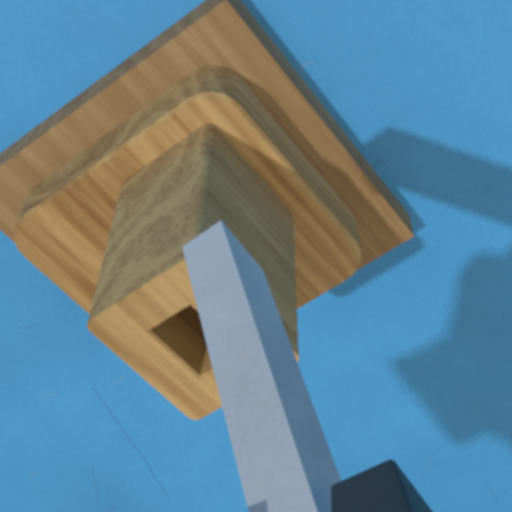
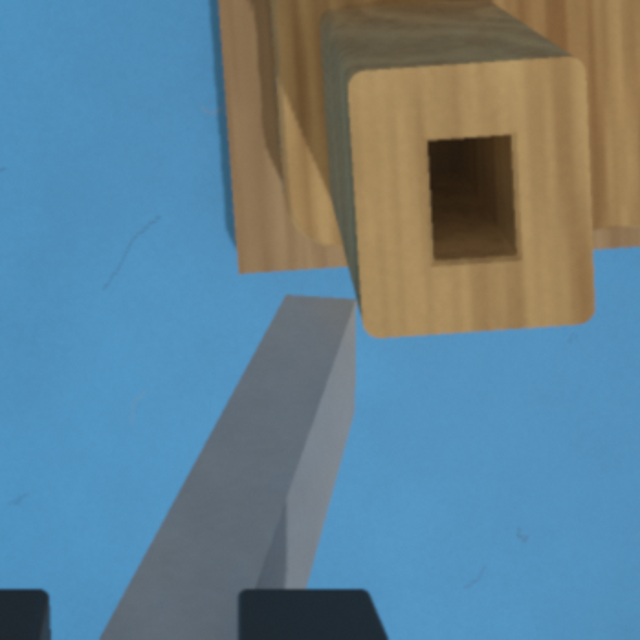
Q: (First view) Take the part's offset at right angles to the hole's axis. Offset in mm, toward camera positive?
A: 19 mm
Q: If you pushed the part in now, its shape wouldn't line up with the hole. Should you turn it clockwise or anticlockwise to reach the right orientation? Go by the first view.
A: Turn it anticlockwise.
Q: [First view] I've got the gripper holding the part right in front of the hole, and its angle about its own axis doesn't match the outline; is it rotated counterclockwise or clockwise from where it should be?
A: It's rotated 4° clockwise from where it should be.
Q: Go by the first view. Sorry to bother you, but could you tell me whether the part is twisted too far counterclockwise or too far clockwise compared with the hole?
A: Clockwise
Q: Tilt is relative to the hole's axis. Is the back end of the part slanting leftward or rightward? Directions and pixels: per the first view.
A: It slants rightward.
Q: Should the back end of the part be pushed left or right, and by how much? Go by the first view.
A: Left, 11°
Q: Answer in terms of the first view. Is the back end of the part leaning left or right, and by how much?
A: Right, 11°
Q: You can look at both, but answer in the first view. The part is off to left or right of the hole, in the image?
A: Right
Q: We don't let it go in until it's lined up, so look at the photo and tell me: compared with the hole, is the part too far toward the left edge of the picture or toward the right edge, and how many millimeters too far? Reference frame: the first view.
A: Toward the right edge, 3 mm
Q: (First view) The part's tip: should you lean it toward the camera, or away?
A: toward
